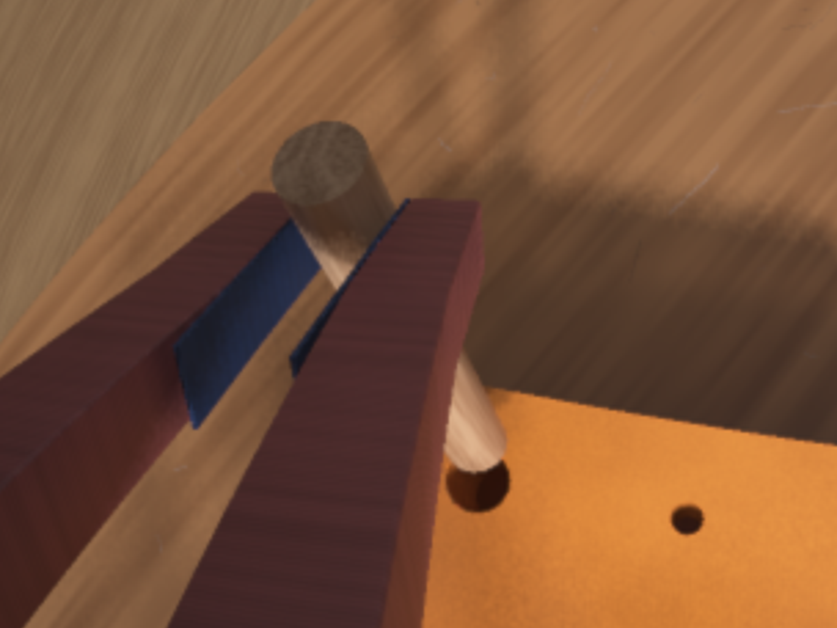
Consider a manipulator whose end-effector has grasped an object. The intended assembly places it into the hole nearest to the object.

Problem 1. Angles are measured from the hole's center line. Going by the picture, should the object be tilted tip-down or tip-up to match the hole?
tip-up
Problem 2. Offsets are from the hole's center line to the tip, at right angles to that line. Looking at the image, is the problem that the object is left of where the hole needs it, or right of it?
It's right of it.
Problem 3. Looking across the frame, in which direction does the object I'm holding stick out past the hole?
To the right.
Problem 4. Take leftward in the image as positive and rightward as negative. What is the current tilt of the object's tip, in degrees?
-2°
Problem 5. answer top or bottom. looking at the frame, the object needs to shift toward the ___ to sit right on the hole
bottom
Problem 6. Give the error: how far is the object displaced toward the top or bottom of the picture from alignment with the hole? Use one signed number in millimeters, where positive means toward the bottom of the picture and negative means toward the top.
-5.8 mm
